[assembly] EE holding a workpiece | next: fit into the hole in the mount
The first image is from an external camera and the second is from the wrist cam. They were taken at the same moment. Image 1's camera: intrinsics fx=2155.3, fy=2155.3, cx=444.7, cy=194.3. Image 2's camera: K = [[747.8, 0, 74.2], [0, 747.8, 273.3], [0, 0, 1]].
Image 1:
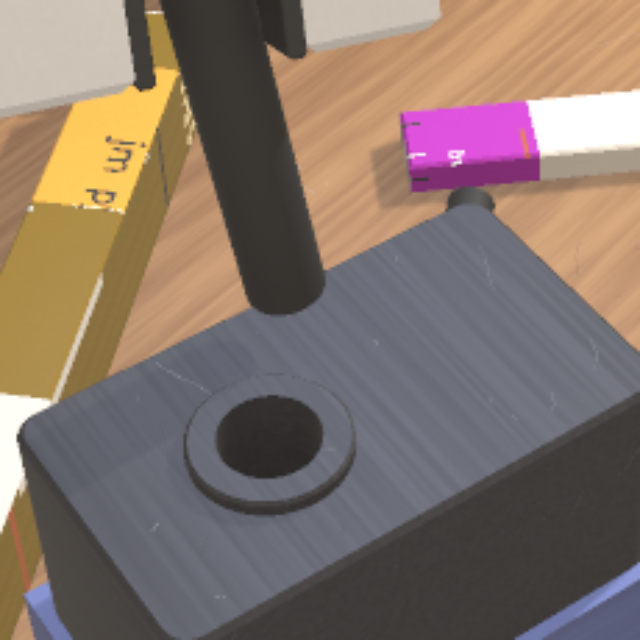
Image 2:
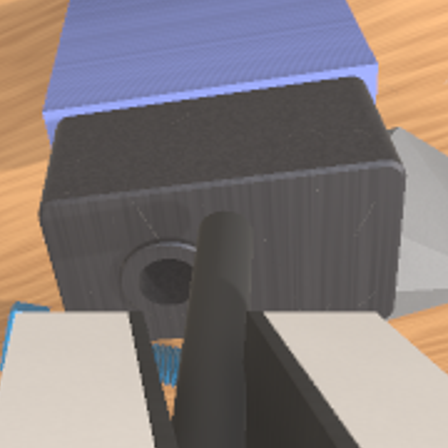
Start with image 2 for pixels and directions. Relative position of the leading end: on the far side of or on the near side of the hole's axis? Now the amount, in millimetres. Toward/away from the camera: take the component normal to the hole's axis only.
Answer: near side, 13.9 mm
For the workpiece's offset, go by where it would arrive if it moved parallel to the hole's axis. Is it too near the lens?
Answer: Yes
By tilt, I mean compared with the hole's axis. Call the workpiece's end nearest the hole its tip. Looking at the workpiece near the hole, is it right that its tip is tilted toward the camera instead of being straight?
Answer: No
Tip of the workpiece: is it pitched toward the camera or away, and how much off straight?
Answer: Away, 4°
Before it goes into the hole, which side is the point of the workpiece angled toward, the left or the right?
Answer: It's angled toward the right.
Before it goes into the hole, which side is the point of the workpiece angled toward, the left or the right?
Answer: It's angled toward the right.
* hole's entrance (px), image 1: (269, 436)
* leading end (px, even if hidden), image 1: (286, 289)
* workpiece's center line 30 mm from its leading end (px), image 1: (229, 79)
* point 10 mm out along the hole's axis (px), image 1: (262, 371)
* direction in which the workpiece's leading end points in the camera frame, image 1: [0.14, 0.72, 0.68]
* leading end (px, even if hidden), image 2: (225, 232)
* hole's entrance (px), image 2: (168, 282)
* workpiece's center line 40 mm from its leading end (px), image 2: (209, 415)
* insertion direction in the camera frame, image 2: [0.09, -0.65, 0.76]
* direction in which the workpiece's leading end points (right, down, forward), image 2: [0.20, -0.60, 0.77]
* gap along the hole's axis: 4.2 mm
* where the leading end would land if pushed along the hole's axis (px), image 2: (223, 216)
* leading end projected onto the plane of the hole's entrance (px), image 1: (288, 316)
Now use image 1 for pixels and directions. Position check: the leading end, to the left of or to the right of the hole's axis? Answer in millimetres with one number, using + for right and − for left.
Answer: 3.2
